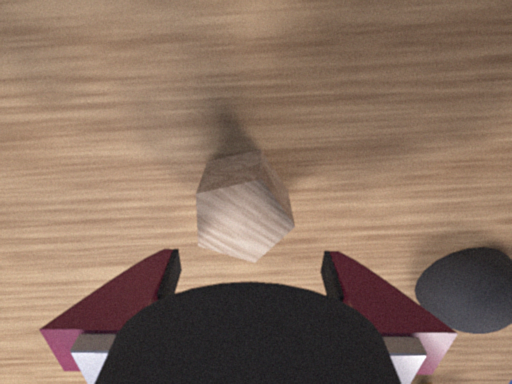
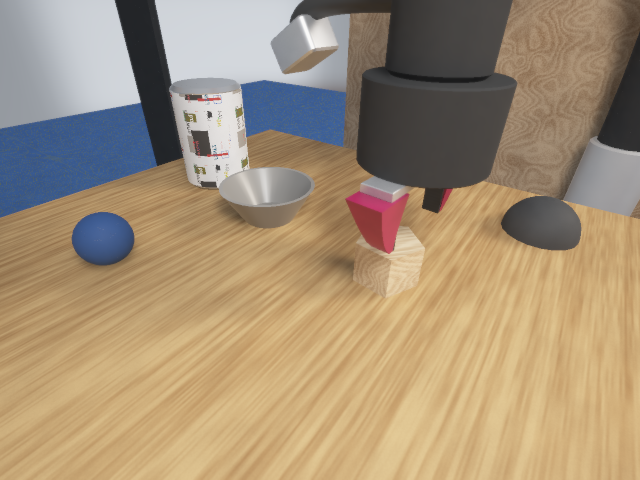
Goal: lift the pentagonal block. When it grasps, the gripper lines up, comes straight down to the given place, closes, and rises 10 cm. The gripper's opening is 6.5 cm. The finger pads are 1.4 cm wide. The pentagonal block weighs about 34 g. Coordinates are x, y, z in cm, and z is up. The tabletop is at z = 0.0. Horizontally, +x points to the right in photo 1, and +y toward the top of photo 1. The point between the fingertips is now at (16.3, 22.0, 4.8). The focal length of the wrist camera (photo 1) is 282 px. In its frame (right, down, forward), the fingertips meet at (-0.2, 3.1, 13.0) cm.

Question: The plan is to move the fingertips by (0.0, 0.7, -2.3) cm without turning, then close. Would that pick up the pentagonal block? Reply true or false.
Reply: true
